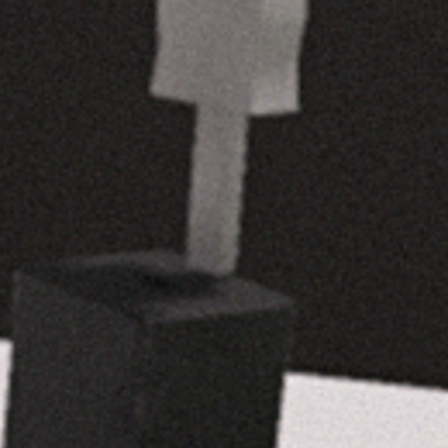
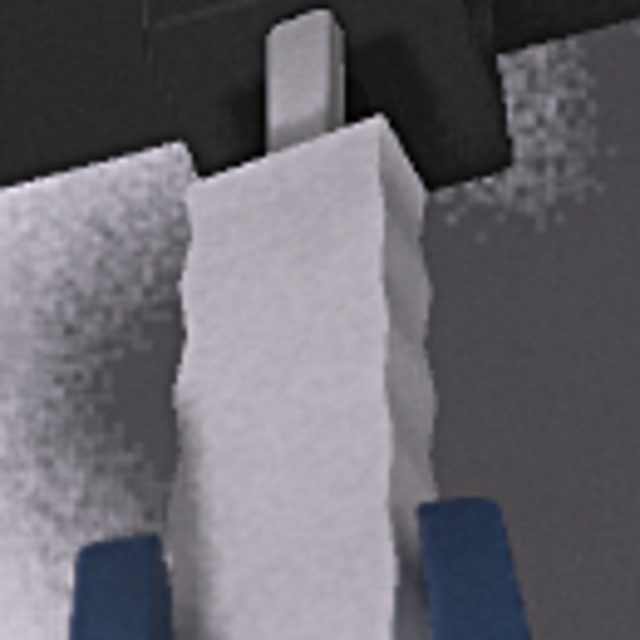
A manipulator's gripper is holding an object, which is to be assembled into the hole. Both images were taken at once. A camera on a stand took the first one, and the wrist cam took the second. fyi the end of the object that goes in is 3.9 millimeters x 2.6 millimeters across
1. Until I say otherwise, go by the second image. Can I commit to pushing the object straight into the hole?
Not yet. Tilt the object's tail end 2.4° right, pivoting on its tip. Roll it 8.0° clockwise, as seen from its tail end. Shift the object 1.1 mm right and 5.6 mm away from the camera. Then push it straight in.
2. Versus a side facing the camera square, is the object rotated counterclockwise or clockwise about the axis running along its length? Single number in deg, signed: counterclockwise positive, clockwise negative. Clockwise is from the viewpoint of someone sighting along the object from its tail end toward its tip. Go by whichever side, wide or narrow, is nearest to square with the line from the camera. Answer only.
25.1
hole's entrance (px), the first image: (155,281)
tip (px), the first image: (210,268)
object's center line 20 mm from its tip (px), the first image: (228,34)
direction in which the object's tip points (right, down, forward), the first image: [-0.06, 0.96, 0.27]
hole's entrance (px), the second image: (331,103)
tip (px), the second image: (306,33)
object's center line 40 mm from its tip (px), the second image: (304,532)
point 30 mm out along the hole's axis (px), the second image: (358,454)
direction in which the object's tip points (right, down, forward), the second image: [0.04, -0.60, 0.80]
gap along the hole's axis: 0.8 mm
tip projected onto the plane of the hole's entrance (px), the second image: (305,25)
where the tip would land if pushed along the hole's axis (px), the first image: (209,276)
